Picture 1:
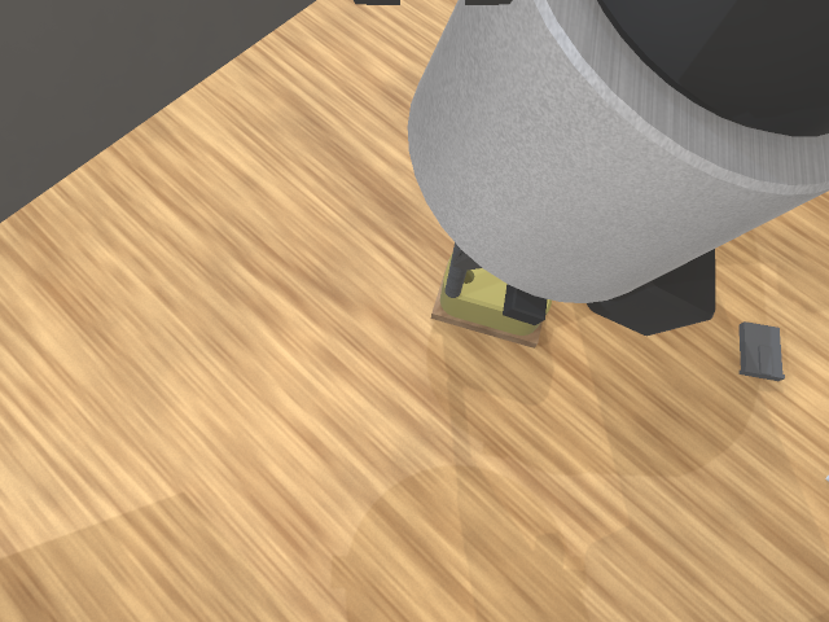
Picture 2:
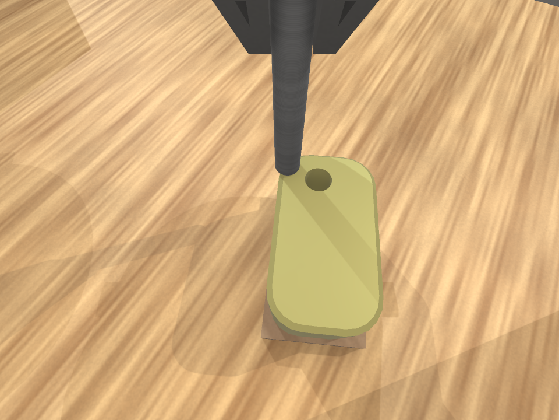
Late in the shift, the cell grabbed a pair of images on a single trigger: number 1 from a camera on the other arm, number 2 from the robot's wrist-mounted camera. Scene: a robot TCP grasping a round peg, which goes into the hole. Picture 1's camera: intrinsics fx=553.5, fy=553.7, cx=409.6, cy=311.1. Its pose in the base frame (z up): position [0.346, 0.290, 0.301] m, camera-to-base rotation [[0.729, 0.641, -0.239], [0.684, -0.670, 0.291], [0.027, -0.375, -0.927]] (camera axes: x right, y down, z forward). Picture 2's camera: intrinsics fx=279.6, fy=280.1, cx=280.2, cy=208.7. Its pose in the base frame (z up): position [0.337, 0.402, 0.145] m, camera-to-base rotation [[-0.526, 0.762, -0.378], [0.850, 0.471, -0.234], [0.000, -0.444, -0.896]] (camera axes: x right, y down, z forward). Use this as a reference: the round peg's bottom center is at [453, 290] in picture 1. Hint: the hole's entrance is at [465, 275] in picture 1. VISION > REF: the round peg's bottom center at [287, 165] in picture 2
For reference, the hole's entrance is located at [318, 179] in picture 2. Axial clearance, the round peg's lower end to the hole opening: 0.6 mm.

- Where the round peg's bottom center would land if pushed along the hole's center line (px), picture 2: [287, 166]
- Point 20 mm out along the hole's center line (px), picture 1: [471, 254]
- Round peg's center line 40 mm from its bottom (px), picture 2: [292, 16]
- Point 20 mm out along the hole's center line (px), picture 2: [329, 129]
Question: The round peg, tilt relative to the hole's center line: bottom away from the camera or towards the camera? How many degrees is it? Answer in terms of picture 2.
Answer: 0 deg
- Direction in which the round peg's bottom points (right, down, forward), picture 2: [0.00, 0.44, 0.90]
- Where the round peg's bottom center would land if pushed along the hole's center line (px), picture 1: [452, 291]
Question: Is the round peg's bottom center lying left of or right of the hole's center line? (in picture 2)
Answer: Left
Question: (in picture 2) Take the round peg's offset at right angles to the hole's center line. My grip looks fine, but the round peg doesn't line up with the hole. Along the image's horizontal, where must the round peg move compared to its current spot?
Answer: To the right of it.
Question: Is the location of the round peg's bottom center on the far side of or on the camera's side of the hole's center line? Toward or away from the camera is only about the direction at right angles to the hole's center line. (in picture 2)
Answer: Far side
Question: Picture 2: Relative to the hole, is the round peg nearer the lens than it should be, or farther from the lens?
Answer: Farther
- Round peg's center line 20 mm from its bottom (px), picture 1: [457, 270]
